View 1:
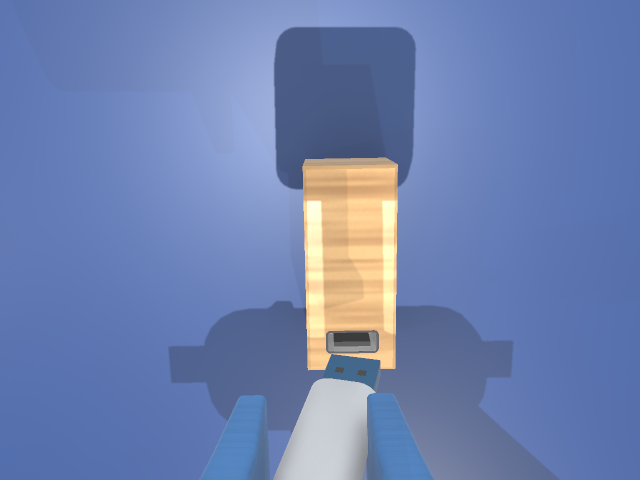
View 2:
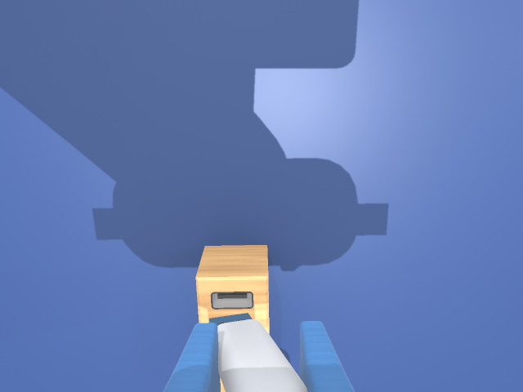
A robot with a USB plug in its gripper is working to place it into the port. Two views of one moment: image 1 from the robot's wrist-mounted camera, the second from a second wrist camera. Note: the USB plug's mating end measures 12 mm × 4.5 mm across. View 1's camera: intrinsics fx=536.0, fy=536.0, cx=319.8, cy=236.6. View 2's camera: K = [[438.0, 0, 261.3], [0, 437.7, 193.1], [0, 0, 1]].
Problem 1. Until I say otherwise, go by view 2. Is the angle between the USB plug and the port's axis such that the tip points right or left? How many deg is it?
left, 13 degrees
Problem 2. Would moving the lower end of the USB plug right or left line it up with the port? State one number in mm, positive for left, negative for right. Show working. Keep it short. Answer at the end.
Tip at [229, 322], port at [232, 300]
Gap along the axis ≈ 12.6 mm
Pushed straight in, it lands at [231, 299]
Its miss has a component of 0.4 px left
Scale that way ≈ 3.08 px/mm
Offset = 0.4 / 3.08 = 0.1 mm
Final answer: -0.1
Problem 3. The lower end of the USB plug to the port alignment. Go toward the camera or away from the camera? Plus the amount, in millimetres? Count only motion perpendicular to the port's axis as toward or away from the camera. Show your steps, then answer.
View 2: tip at [229, 322], port at [232, 300]
View 1: tip at [355, 364], port at [352, 342]
Let g be the gap along the axis, d the offset away from view 2's camera, and s the offset to the right in view 2
s ≈ -0.1 mm
In view 2 it looks 6.4 mm out along the axis: 0.52 g + 0.85 d = 6.4
In view 1 it looks 5.2 mm out along the axis: 0.4 g - 0.88 d - 0.25 s = 5.2
Solving: g = 12.6 mm, d = -0.2 mm
Final answer: away, 0.2 mm
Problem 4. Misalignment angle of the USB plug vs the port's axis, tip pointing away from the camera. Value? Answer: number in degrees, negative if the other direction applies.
14
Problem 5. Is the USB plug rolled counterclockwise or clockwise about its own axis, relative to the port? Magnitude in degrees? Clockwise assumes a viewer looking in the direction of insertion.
0 degrees
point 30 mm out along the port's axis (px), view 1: [360, 400]
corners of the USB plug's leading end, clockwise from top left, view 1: [331, 353], [380, 359], [380, 374], [331, 368]
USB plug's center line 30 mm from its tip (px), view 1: [324, 461]
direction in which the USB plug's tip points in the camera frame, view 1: [0.26, -0.41, 0.88]
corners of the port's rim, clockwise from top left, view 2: [212, 293], [251, 292], [252, 307], [213, 307]
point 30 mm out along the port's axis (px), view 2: [225, 361]
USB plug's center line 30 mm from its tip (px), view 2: [253, 369]
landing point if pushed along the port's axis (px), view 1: [352, 342]
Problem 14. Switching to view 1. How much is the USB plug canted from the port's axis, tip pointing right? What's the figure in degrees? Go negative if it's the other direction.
17
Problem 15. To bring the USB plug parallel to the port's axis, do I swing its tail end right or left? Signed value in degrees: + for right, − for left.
17
